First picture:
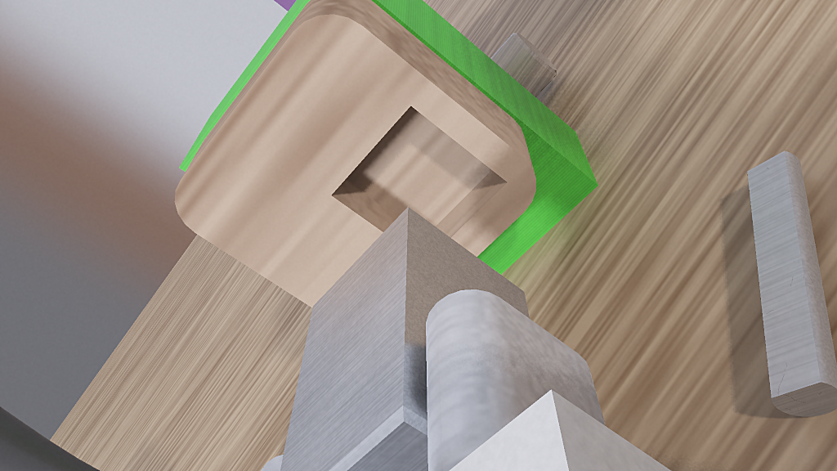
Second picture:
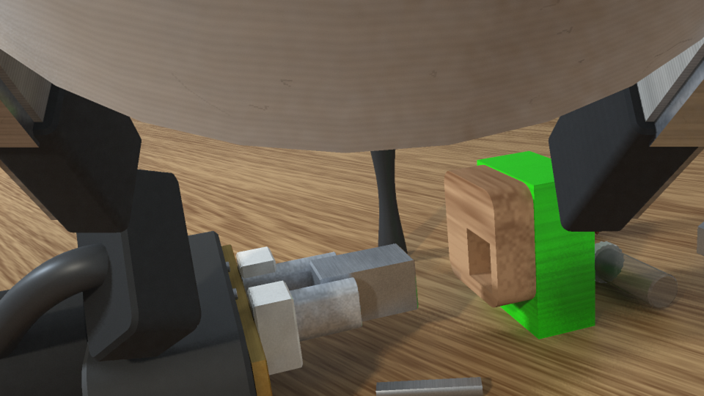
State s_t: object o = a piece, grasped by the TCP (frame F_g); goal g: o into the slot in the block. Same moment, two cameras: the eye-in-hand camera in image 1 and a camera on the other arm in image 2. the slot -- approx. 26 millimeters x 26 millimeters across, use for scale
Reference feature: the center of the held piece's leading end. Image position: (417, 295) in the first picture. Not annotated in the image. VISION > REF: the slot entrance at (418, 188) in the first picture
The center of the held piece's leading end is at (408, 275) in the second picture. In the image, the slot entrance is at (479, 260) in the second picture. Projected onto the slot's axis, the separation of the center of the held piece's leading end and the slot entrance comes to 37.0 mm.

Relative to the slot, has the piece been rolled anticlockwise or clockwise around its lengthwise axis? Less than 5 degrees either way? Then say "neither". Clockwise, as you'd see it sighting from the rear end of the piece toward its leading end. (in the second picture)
neither

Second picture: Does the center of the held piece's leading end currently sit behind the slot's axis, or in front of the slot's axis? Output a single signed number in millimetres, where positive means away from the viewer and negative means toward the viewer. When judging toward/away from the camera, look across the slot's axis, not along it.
0.4
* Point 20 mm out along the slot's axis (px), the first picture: (418, 239)
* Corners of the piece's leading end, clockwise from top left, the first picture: (409, 211), (515, 288), (425, 369), (321, 302)
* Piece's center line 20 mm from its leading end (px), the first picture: (417, 377)
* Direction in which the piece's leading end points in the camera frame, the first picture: [0.00, -0.53, 0.85]
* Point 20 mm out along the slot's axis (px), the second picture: (441, 268)
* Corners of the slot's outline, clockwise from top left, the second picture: (466, 227), (489, 243), (492, 294), (469, 275)
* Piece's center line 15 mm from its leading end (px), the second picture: (378, 281)
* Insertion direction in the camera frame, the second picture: [0.96, -0.17, 0.22]
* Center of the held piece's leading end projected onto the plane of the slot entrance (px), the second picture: (478, 260)
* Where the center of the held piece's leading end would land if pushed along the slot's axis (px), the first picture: (418, 190)

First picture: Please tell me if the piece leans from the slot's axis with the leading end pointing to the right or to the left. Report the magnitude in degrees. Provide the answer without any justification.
0 degrees
